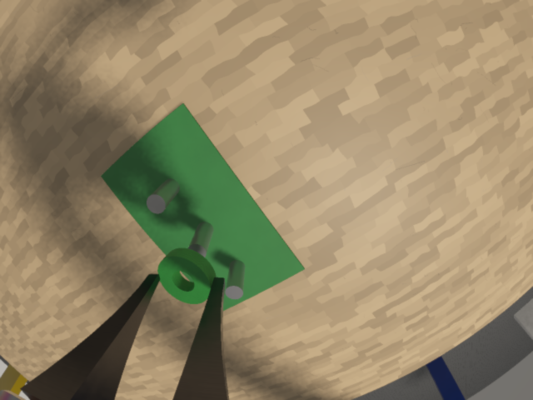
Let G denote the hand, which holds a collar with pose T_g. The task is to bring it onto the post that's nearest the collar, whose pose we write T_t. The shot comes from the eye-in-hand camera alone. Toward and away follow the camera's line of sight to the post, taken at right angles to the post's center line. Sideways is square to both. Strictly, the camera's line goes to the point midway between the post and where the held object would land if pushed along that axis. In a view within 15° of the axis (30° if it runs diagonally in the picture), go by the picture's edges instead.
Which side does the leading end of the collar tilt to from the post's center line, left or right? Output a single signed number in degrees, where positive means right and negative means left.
12
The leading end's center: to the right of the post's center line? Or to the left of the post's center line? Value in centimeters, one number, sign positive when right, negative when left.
0.05
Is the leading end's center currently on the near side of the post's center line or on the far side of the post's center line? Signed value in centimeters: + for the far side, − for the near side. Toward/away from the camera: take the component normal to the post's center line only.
-0.07
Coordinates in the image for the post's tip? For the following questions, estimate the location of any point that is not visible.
x=196, y=252
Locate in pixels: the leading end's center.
x=190, y=272
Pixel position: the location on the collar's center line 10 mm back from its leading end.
x=183, y=281
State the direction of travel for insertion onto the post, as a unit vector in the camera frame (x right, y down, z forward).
[-0.02, -0.36, 0.93]
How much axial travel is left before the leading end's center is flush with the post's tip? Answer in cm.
2.56 cm
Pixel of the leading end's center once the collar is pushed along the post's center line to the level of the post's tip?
x=197, y=251
